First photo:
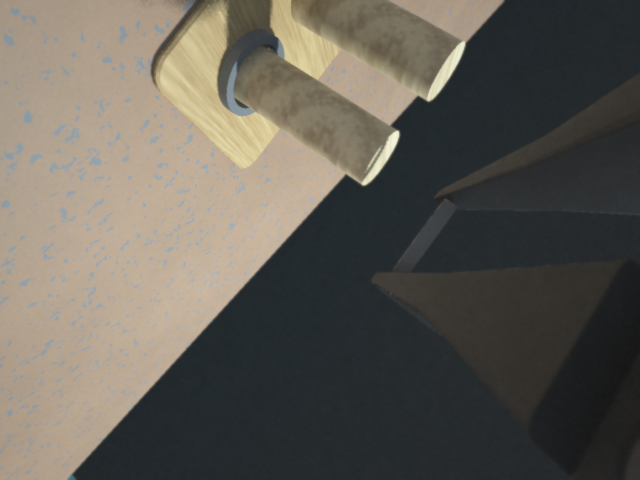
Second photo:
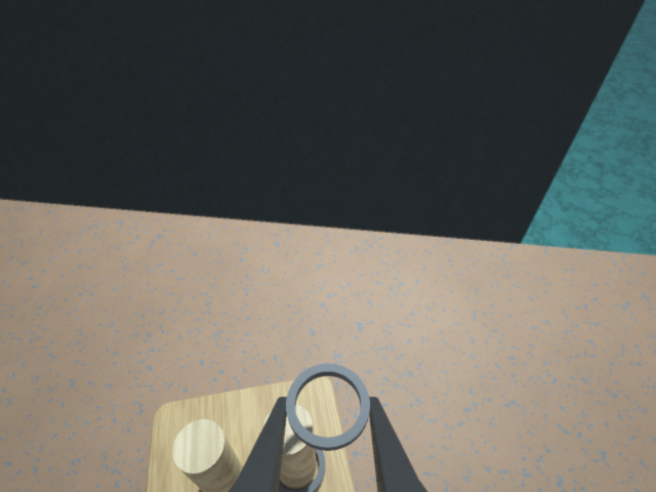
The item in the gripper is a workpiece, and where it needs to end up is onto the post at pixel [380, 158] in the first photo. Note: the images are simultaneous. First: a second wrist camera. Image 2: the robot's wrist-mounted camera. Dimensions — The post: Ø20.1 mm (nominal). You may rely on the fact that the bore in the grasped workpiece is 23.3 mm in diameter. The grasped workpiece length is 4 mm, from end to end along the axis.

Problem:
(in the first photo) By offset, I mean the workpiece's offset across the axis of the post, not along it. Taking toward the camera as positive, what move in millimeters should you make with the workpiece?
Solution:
-7.5 mm
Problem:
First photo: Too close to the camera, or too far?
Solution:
Too close.
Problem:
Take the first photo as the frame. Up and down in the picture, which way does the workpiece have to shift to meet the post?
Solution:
Up
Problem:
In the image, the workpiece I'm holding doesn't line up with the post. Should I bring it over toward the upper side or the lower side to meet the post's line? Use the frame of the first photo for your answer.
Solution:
upper
